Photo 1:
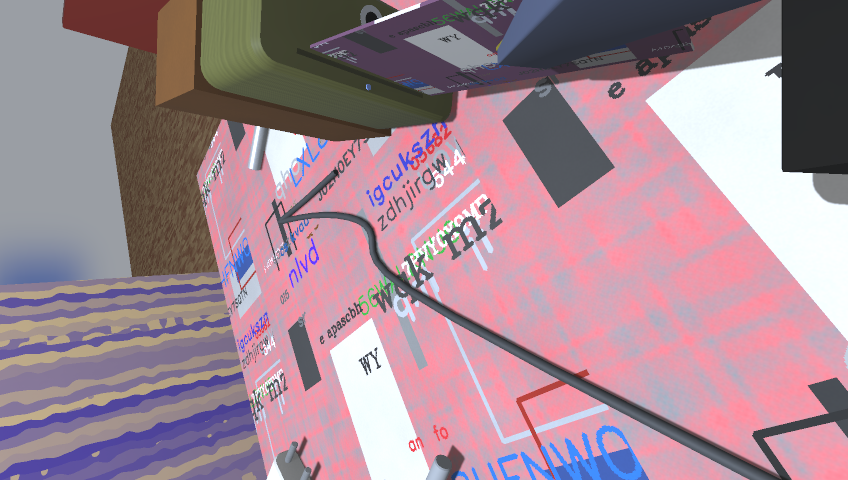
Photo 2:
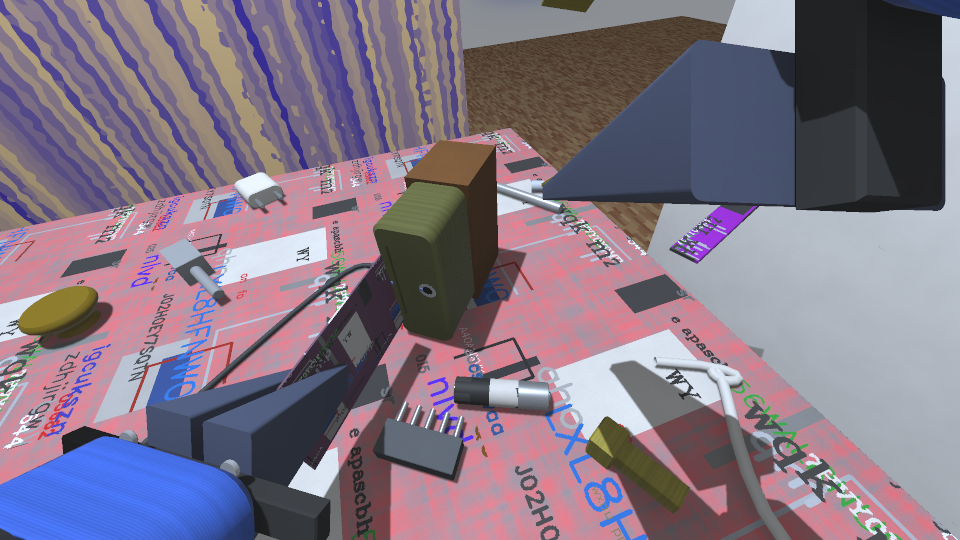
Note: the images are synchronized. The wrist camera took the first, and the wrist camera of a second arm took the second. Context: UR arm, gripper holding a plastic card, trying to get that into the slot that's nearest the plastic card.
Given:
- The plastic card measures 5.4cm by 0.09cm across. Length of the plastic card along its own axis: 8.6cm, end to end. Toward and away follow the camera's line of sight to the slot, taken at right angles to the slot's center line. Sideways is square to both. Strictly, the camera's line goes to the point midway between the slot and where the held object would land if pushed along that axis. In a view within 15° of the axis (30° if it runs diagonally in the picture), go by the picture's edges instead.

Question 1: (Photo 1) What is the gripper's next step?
It's lined up and straight, so push it straight in.

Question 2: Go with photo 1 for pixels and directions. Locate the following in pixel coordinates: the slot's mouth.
(368, 76)

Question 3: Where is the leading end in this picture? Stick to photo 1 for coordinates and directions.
(379, 74)

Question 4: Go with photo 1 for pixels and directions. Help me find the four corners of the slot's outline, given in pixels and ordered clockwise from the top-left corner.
(299, 48), (422, 93), (421, 97), (298, 54)

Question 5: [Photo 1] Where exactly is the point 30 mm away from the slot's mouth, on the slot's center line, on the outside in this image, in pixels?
(432, 59)

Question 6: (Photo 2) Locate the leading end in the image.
(393, 290)

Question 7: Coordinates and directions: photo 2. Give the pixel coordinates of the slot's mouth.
(397, 283)

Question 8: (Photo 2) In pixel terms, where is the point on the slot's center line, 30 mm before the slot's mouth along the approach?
(368, 325)

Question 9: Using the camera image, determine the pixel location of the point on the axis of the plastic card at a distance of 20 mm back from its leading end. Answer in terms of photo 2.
(374, 318)

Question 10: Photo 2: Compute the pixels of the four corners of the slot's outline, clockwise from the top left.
(385, 247), (388, 247), (407, 314), (405, 313)

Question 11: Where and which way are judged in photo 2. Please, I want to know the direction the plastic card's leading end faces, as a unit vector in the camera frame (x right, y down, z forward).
[0.34, -0.68, 0.65]

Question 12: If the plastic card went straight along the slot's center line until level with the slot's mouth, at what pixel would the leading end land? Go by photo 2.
(397, 284)

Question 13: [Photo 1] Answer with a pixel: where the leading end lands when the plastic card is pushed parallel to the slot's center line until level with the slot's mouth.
(369, 76)

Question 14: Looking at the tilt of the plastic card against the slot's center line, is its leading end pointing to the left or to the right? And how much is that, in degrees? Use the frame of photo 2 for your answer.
1.1 degrees left
